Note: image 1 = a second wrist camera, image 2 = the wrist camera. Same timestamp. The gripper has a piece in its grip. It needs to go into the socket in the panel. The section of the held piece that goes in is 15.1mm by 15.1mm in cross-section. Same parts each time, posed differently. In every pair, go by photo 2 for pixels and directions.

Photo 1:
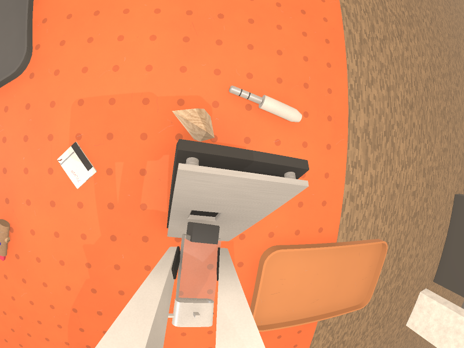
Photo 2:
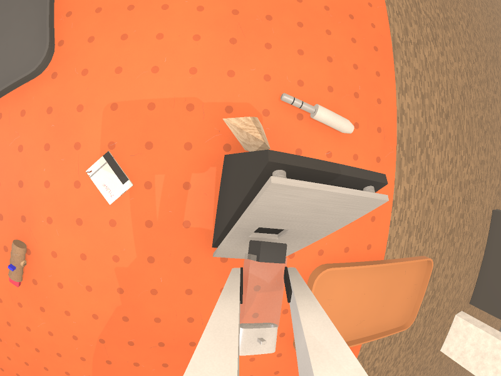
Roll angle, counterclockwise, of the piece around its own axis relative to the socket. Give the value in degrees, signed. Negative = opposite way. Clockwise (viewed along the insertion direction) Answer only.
-7.4

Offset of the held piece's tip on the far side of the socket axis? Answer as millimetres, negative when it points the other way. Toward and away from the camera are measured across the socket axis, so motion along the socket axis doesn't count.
+2

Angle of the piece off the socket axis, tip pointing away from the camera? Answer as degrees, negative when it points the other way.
-14.2

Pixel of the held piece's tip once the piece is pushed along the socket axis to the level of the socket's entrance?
(267, 234)

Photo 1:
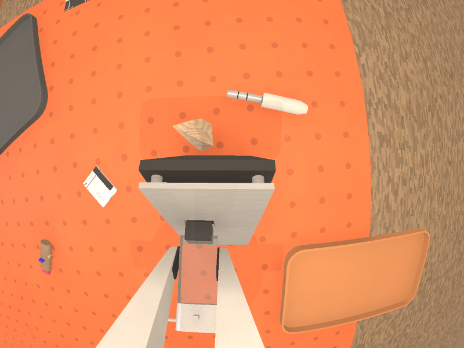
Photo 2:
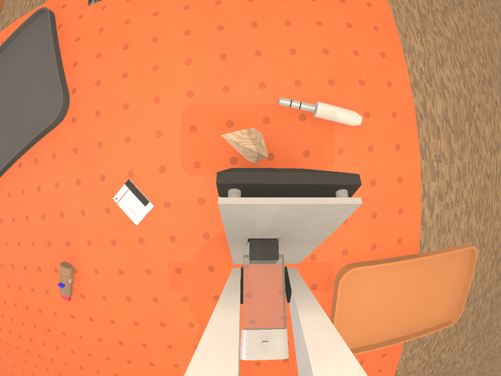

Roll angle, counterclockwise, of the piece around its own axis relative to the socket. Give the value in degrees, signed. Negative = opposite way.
0.0

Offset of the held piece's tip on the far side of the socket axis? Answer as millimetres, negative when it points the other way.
0

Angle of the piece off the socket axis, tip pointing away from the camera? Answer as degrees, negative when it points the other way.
0.0

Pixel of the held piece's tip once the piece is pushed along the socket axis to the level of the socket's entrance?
(263, 242)
